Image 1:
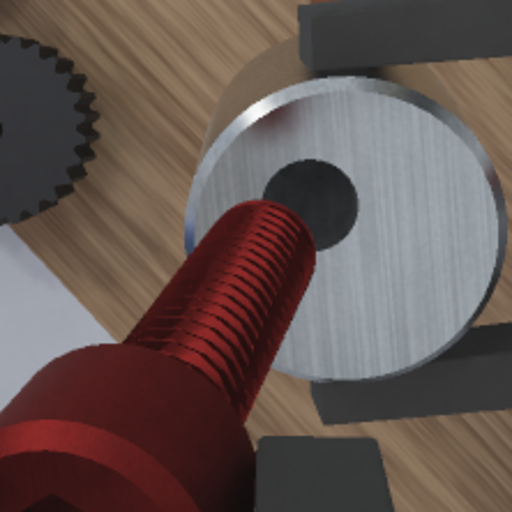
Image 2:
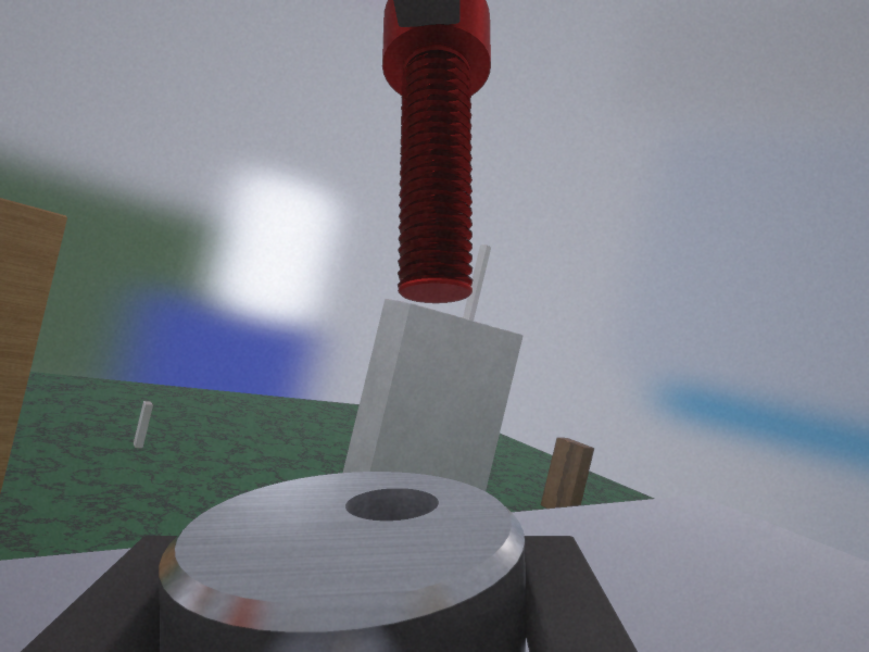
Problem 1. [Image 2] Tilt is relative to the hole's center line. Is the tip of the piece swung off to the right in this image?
No.
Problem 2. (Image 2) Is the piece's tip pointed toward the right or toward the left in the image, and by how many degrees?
Toward the left, 2°
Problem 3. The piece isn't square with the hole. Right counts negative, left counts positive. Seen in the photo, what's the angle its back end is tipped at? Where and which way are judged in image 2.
-2°
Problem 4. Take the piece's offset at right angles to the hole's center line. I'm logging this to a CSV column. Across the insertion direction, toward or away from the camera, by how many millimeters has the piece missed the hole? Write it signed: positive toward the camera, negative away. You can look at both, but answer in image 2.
-5
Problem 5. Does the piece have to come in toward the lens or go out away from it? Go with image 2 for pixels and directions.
in
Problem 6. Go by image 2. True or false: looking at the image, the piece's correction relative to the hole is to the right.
False
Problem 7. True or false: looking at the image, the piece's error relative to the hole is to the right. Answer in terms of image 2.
True
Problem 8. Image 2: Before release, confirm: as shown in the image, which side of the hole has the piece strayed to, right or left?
Right
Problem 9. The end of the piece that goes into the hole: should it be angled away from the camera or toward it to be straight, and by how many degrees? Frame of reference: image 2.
Away from the camera, 12°
